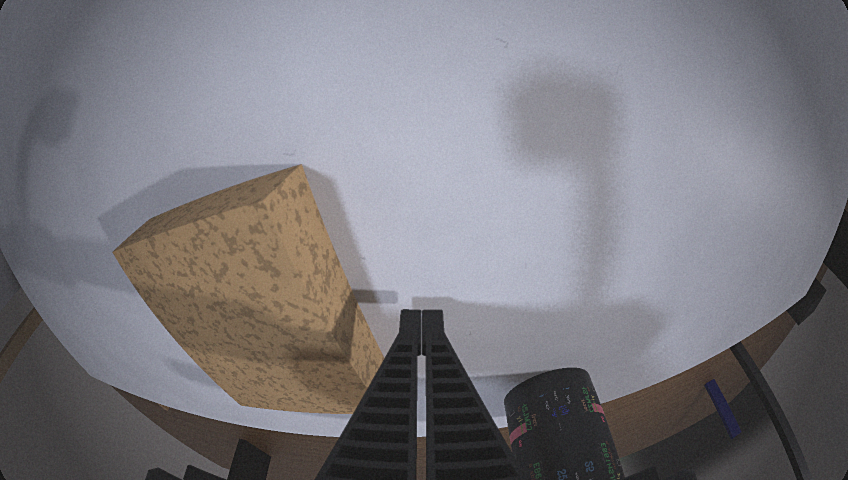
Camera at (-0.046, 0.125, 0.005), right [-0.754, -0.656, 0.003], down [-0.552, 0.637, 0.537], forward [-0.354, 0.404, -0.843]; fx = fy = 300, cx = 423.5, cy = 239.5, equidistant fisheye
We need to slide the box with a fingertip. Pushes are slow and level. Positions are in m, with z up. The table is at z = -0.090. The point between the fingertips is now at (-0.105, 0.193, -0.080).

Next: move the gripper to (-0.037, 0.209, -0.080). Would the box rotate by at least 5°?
Yes

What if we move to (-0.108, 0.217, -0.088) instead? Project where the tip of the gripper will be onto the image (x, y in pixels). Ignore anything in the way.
(393, 331)

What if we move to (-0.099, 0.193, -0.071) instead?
(410, 322)

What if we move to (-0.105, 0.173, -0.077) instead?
(458, 291)

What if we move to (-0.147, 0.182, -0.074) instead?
(507, 350)

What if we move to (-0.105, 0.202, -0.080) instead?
(409, 324)
